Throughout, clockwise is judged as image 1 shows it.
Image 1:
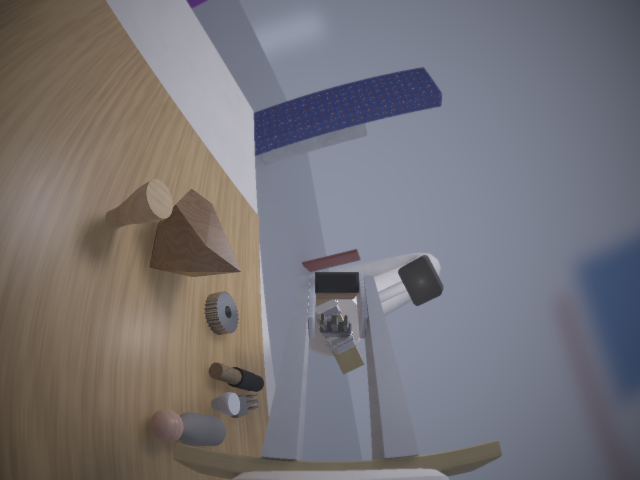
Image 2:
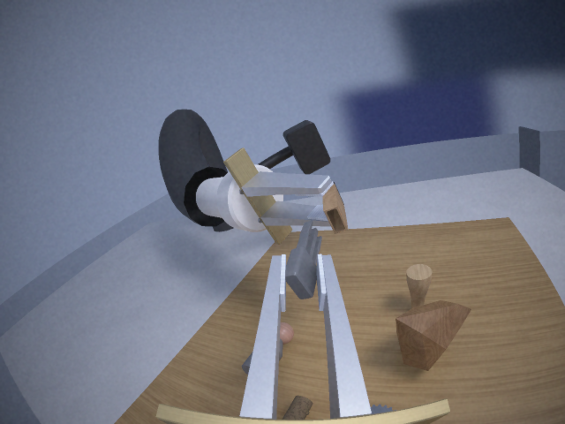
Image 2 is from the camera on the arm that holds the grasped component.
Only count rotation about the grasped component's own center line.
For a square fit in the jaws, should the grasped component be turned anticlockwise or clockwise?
anticlockwise

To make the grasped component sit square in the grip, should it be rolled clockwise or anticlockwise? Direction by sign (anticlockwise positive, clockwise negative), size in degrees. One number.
29
